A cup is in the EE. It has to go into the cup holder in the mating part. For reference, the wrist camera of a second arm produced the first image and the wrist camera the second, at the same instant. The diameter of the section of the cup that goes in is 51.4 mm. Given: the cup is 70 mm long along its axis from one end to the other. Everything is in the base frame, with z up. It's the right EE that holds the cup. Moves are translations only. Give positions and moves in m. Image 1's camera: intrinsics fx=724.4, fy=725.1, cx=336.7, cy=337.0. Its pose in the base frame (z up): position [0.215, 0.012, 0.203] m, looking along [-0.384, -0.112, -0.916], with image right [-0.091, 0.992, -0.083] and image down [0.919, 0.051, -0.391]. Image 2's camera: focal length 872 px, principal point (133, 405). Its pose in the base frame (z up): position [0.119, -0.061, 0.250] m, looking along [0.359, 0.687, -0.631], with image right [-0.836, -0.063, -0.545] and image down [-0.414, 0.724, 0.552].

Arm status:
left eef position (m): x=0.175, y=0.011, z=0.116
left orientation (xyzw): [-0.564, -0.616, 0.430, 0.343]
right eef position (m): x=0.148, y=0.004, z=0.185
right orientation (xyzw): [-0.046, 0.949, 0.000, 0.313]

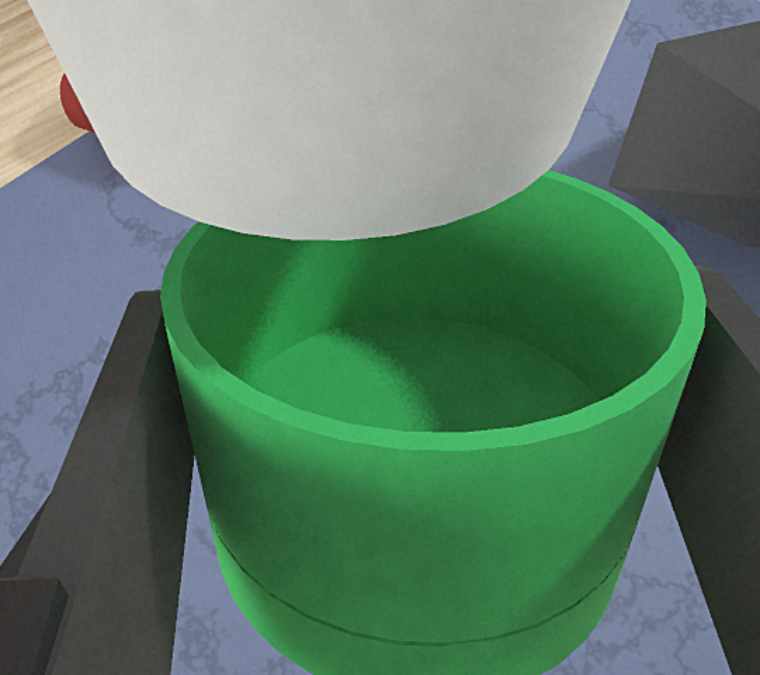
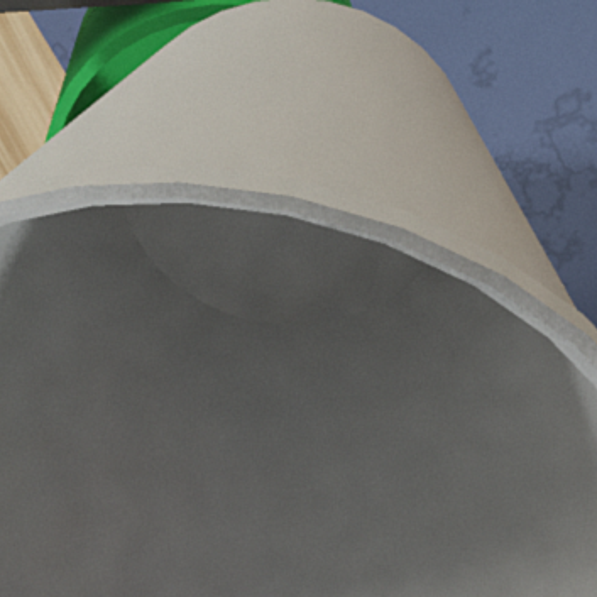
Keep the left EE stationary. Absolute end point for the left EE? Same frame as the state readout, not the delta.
x=0.175, y=0.011, z=0.116
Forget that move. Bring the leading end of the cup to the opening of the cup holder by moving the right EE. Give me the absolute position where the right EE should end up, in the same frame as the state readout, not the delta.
x=0.163, y=0.014, z=0.175
